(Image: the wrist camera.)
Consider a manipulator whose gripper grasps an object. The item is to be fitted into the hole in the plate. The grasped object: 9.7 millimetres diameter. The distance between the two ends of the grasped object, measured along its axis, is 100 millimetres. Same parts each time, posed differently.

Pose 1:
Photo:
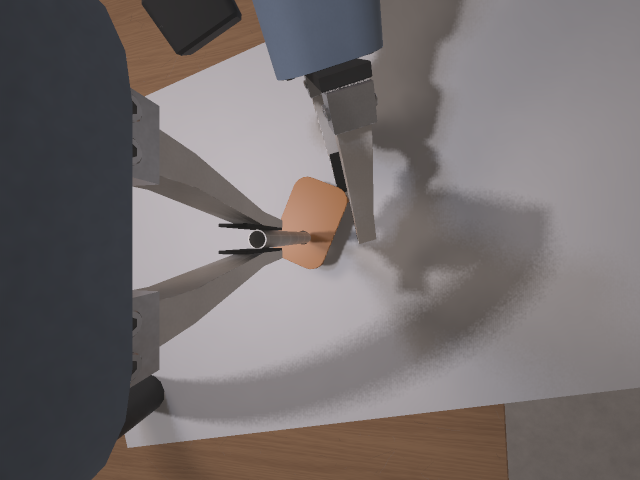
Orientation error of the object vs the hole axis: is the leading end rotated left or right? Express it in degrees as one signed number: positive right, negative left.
-1
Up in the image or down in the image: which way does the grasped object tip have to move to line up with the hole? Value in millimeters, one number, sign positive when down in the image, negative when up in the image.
0.0
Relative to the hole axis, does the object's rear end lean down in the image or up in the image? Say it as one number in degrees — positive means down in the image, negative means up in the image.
1
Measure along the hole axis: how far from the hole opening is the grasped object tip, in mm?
Hard to tell at this size: about 0 to 19 mm. A closer look would help.

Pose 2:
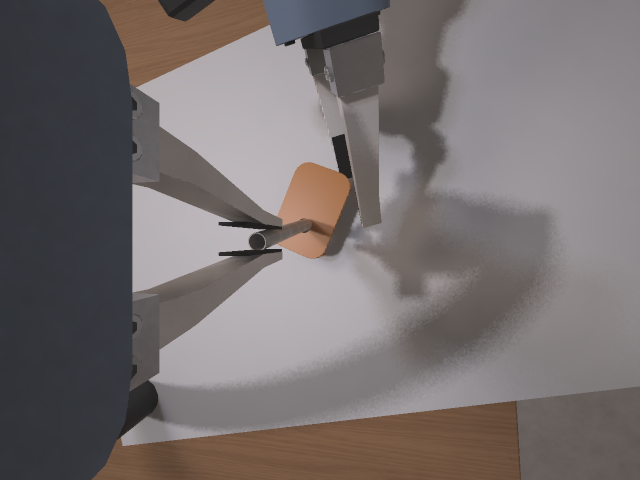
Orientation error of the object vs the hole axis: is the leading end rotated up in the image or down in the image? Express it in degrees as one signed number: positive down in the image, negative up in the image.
-8
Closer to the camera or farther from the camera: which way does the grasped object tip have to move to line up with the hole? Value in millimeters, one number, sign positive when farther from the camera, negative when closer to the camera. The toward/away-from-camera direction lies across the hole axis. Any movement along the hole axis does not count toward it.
2.9
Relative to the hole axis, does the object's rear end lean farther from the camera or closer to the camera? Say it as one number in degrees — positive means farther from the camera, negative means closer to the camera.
-2
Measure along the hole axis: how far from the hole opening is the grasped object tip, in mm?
Hard to tell at this size: about 0 to 11 mm. A closer look would help.
